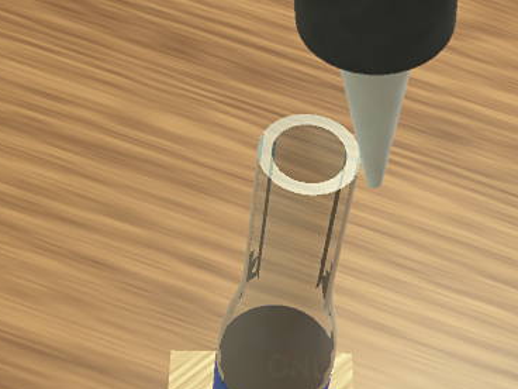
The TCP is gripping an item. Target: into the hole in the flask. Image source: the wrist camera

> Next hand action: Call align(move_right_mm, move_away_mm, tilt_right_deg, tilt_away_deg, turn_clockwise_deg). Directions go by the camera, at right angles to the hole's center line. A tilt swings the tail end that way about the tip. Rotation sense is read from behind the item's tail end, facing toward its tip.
align(-10.2, 9.6, 8, 3, 0)
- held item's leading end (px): [374, 181]
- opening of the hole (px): [309, 153]
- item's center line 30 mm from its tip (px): [375, 35]
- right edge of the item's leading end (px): [382, 182]
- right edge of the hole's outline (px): [346, 160]
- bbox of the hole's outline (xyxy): [271, 124, 346, 183]
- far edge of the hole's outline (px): [315, 125]
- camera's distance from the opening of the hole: 17.0 cm
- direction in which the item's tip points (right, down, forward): [-0.03, 0.64, 0.77]
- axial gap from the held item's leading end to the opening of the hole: 8.1 mm
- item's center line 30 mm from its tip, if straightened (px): [411, 31]
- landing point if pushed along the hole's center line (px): [366, 215]
